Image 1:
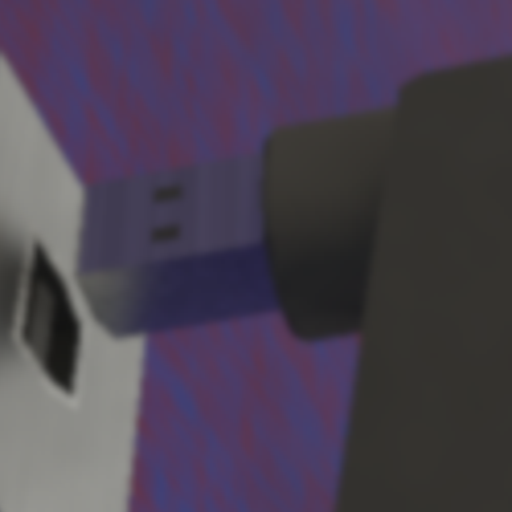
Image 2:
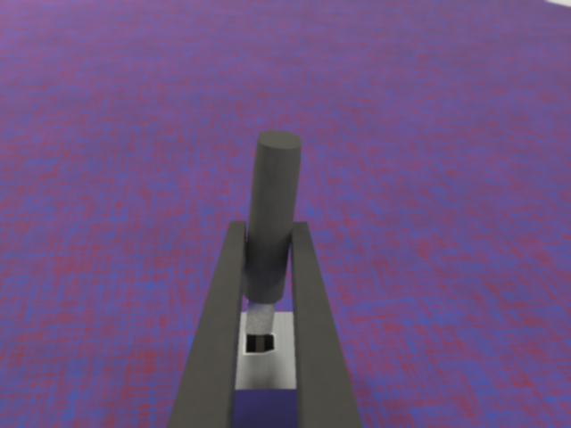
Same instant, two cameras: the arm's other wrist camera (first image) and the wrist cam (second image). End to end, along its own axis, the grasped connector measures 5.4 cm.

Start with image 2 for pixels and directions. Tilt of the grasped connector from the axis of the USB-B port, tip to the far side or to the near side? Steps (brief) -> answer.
Tip at [258, 326]
50 mm back along its center line: [277, 154]
If it were straight, that would be at [259, 156]
The difference has a component of 3.6 px to the far side
At about 1.61 px/mm, that's 3.6 / 1.61 = 2.2 mm
Its tail end leans asin(2.2 / 50) = 3° that way, so its tip points to the near side
Final answer: Near side
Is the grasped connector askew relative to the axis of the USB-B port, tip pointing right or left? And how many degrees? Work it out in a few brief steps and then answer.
Tip at [258, 326]
50 mm back along its center line: [277, 154]
If it were straight, that would be at [259, 156]
The difference has a component of 18.1 px right
At about 4.27 px/mm, that's 18.1 / 4.27 = 4.2 mm
Its tail end leans asin(4.2 / 50) = 5° that way, so its tip points left
Final answer: Left, 5 degrees
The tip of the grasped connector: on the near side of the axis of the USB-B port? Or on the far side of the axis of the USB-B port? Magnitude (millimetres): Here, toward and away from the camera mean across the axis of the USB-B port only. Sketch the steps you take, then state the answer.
Image 2: tip at [258, 326], USB-B port at [259, 342]
Image 1: tip at [95, 270], USB-B port at [52, 324]
Let g be the gap along the axis, d the offset away from image 2's camera, and s the offset to the right in image 2
s ≈ -0.4 mm
In image 2 it looks 4.3 mm out along the axis: 0.75 g + 0.66 d = 4.3
In image 1 it looks -2.8 mm across the axis (down is positive): -0.71 d + 0.7 s = -2.8
Solving: g = 2.6 mm, d = 3.5 mm
Final answer: Far side, 3.5 mm
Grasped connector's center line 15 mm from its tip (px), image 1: [330, 227]
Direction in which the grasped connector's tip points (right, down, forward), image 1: [-0.98, 0.18, 0.09]
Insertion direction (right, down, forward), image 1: [-0.96, 0.20, 0.18]
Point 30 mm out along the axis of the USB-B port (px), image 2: [260, 247]
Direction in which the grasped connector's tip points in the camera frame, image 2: [-0.11, 0.90, 0.41]
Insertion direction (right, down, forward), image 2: [-0.03, 0.89, 0.46]
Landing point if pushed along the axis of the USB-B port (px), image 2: [258, 333]
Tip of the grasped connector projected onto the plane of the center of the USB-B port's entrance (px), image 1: [56, 278]
